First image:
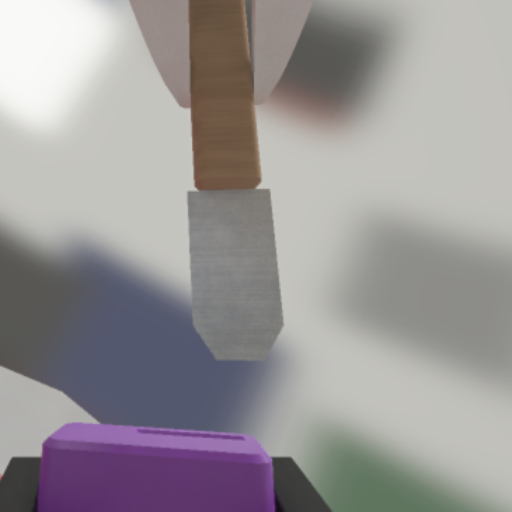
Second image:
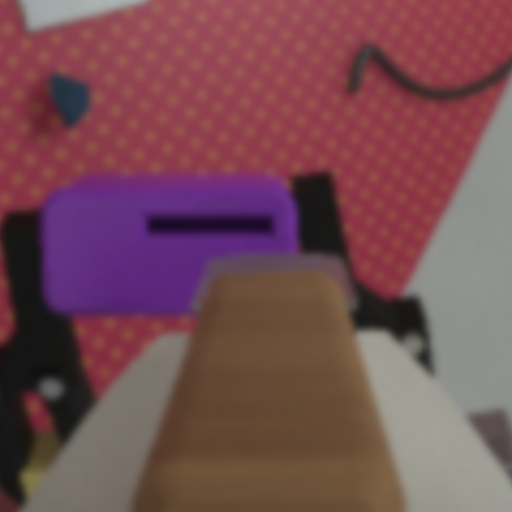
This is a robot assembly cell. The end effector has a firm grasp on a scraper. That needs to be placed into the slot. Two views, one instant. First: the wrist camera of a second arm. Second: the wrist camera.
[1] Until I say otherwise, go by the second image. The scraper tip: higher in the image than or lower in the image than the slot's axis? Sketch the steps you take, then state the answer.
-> Tip at (275, 255), slot at (207, 226)
Gap along the axis ≈ 17.0 mm
Pushed straight in, it lands at (272, 241)
Its miss has a component of 14.3 px down in the image
Scale that way ≈ 5.29 px/mm
Offset = 14.3 / 5.29 = 2.7 mm
So: Lower

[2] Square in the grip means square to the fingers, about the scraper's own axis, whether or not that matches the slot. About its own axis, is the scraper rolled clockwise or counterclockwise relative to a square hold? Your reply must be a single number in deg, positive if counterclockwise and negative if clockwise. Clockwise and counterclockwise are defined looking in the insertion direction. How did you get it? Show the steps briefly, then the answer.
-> Across its tip, its midline runs from (243, 255) to (308, 254)
Square in the fingers, that would run from (243, 255) to (308, 254)
So it's rolled about 0°
So: 0

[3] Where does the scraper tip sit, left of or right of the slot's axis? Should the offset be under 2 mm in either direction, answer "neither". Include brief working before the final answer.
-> Tip at (275, 255), slot at (207, 226)
Gap along the axis ≈ 17.0 mm
Pushed straight in, it lands at (272, 241)
Its miss has a component of 64.8 px right
Scale that way ≈ 5.38 px/mm
Offset = 64.8 / 5.38 = 12.0 mm
So: Right

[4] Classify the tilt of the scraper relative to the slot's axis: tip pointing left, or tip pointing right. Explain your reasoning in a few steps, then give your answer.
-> Tip at (275, 255)
50 mm back along its center line: (274, 319)
If it were straight, that would be at (289, 318)
The difference has a component of 14.9 px left
At about 8.2 px/mm, that's 14.9 / 8.2 = 1.8 mm
Its tail end leans asin(1.8 / 50) = 2° that way, so its tip points right
So: Right
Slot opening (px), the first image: (189, 434)
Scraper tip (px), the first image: (240, 360)
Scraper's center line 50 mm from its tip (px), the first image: (225, 162)
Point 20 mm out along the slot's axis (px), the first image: (188, 344)
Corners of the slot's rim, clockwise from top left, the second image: (144, 218), (270, 217), (270, 234), (145, 235)
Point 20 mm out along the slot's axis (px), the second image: (203, 242)
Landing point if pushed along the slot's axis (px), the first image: (243, 440)

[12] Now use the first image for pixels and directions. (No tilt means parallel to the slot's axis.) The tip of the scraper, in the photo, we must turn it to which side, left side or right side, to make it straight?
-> left

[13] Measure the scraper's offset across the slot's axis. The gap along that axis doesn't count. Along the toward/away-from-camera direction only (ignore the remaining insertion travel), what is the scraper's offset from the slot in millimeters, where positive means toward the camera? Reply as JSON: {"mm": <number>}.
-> {"mm": 2.1}

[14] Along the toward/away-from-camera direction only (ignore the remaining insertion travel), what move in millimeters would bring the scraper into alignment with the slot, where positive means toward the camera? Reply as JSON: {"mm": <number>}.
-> {"mm": -2.1}
